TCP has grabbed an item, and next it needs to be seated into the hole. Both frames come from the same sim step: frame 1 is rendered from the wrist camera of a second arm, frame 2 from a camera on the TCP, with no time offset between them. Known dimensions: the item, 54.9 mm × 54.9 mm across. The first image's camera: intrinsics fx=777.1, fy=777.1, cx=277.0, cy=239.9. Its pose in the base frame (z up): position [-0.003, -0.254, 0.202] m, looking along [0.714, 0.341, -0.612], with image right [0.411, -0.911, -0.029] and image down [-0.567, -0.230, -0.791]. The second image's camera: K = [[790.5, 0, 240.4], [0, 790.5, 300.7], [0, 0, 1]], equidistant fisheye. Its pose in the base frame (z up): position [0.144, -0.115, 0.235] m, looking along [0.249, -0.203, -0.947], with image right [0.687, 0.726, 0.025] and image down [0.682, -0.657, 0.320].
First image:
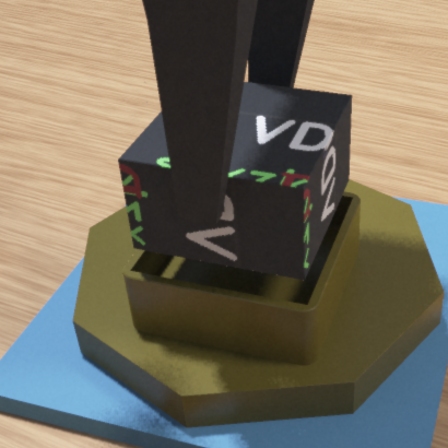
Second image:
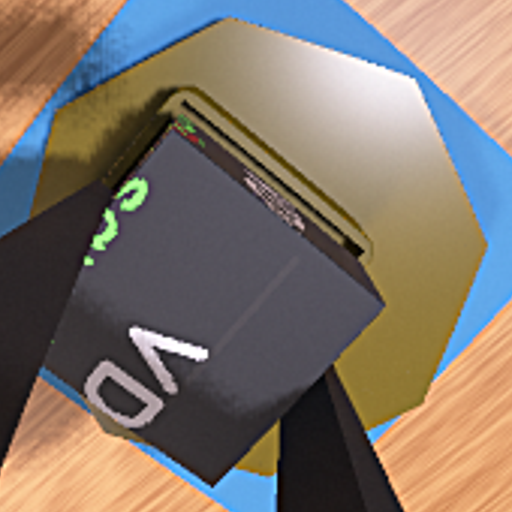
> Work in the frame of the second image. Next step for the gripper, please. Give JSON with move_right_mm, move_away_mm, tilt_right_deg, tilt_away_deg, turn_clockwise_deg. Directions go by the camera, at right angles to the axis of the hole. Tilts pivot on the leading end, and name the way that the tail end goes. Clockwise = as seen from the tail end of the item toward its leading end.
{"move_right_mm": 0.5, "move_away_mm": -0.1, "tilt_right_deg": 0, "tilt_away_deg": 0, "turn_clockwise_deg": 0}
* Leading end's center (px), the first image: [247, 212]
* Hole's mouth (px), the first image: [247, 231]
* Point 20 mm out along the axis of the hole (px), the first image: [244, 181]
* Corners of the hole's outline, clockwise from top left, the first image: [200, 173], [353, 197], [307, 305], [130, 270]
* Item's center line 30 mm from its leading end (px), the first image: [242, 132]
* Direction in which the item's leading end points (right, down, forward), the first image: [0.03, 0.79, 0.61]
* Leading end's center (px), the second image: [198, 275]
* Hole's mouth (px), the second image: [200, 265]
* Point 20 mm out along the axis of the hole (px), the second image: [198, 290]
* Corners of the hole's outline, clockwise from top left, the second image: [183, 99], [365, 251], [216, 414], [39, 281]
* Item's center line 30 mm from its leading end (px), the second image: [193, 318]
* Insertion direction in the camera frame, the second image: [-0.02, -0.32, 0.95]
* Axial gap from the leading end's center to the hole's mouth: 8 mm
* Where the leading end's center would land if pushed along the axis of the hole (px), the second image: [198, 266]
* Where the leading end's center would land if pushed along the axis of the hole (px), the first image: [248, 232]
